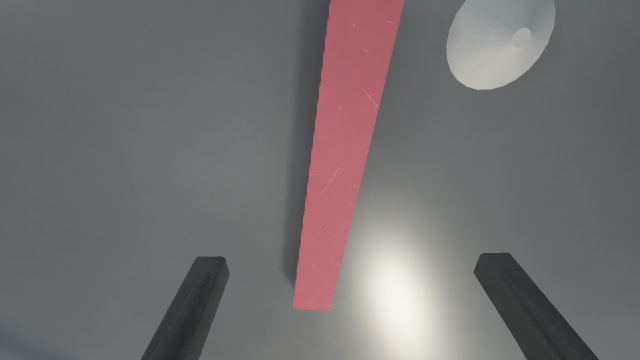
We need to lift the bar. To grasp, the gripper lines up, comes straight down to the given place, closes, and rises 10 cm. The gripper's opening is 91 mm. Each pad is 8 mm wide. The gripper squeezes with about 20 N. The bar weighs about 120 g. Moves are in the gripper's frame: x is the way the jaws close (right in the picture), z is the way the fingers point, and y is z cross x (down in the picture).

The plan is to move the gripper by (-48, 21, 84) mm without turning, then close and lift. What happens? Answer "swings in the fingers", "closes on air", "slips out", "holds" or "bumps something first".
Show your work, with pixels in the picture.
Open fingertips: (201, 193) and (333, 191)
Their height above the table: 4 mm
Way in: a finger hits the bar at (335, 207).
Answer: bumps something first

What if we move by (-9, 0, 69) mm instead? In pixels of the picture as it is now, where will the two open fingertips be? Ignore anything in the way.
(248, 176) and (401, 173)

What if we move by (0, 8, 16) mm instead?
(242, 250) and (452, 247)
